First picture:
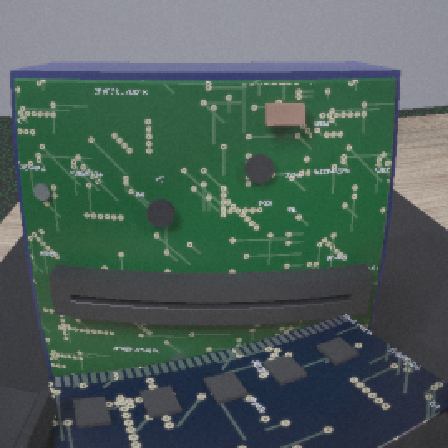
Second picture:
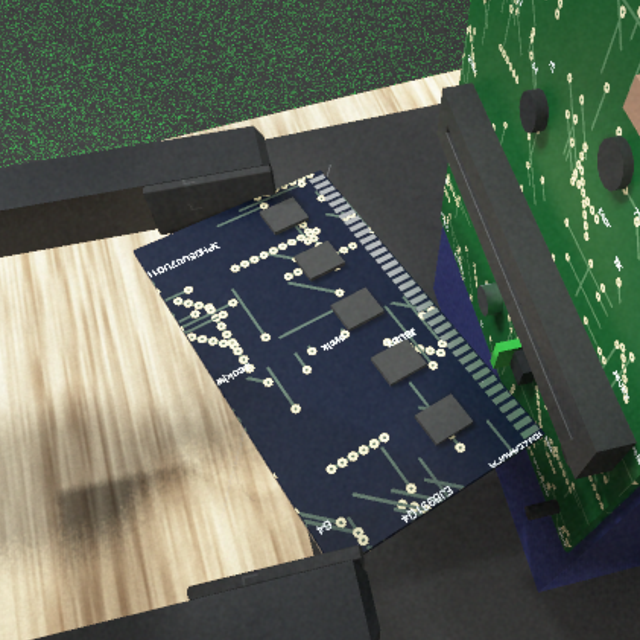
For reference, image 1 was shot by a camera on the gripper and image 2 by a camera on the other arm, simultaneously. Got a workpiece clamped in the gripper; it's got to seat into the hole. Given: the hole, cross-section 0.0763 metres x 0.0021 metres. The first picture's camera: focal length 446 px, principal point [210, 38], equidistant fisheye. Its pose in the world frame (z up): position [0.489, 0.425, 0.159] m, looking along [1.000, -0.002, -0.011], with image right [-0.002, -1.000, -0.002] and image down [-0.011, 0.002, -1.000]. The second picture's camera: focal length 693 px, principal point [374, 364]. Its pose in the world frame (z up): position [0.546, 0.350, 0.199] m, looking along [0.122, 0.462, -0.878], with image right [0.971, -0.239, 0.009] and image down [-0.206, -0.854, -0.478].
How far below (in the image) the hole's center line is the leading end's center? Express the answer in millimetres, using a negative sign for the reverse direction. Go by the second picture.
+2.0
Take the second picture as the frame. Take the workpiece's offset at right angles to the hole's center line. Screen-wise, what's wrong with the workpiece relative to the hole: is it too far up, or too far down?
It's too far down on the screen.
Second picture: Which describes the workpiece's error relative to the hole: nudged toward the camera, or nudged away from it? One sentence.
It's nudged away from the camera.
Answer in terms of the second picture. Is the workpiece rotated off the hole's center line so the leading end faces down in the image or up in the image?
Up
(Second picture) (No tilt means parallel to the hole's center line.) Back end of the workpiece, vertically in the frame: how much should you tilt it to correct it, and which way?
15°, up
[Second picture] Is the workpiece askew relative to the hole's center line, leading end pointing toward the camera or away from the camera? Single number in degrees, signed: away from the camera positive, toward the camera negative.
+14
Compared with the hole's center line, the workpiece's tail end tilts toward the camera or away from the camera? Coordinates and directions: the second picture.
Toward
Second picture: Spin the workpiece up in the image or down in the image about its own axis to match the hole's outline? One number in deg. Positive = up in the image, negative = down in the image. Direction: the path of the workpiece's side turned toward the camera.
-1
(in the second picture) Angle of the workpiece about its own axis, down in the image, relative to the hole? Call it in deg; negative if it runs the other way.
-1
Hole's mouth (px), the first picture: [211, 306]
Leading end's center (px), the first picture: [210, 355]
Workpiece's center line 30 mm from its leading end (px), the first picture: [267, 435]
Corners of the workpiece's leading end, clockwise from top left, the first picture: [55, 375], [339, 314], [338, 319], [57, 380]
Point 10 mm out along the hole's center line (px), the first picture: [211, 328]
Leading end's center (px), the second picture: [420, 289]
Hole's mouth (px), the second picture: [501, 263]
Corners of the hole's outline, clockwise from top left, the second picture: [448, 129], [572, 428], [569, 433], [447, 136]
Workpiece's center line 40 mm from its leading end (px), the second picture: [243, 382]
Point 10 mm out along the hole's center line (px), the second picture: [453, 272]
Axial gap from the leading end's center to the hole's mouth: 16.4 mm
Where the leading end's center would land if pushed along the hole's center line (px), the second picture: [498, 274]
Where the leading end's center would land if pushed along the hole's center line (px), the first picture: [210, 316]
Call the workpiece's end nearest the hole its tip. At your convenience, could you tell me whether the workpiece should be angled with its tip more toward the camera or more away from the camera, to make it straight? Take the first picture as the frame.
Toward
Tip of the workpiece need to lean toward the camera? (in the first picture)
Yes
